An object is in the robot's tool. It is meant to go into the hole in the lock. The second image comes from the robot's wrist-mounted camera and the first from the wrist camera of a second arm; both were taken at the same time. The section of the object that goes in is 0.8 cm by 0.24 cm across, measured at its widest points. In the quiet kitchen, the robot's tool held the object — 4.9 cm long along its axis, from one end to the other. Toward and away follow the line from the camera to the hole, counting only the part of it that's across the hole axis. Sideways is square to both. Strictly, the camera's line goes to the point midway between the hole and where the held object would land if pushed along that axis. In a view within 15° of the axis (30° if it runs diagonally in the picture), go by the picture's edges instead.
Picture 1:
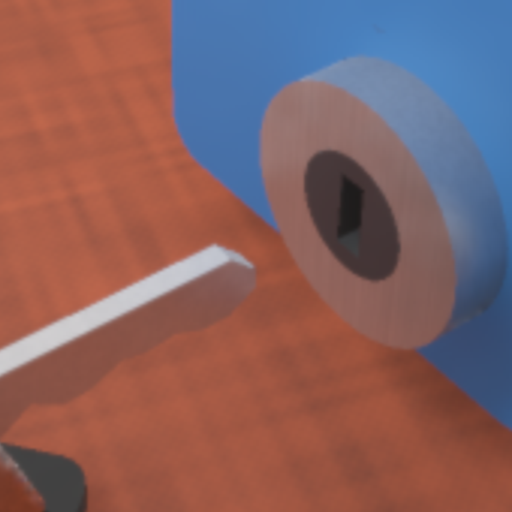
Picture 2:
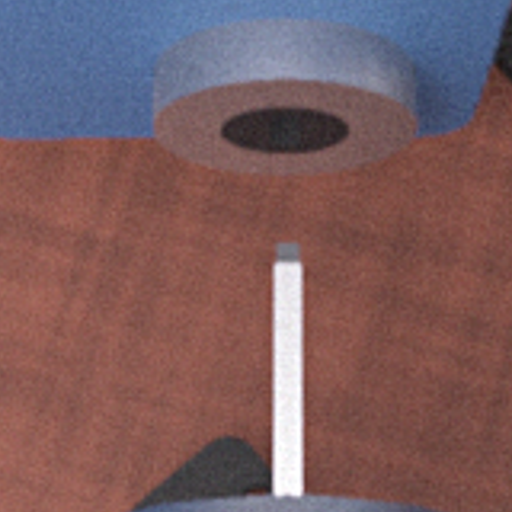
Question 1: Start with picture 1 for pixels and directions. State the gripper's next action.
It's lined up and straight, so push it straight in.
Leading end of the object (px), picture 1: (247, 270)
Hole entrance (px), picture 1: (350, 215)
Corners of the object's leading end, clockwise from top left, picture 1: (239, 254), (255, 268), (255, 287), (239, 272)
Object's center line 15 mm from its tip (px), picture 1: (115, 337)
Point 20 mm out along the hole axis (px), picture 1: (186, 299)
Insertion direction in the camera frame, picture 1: [0.83, -0.35, 0.42]
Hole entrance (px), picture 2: (285, 131)
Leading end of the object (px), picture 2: (288, 247)
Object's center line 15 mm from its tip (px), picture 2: (288, 390)
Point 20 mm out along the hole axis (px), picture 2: (285, 312)
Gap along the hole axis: 13.0 mm
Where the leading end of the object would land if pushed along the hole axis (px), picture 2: (287, 131)
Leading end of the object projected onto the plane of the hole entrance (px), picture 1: (352, 217)
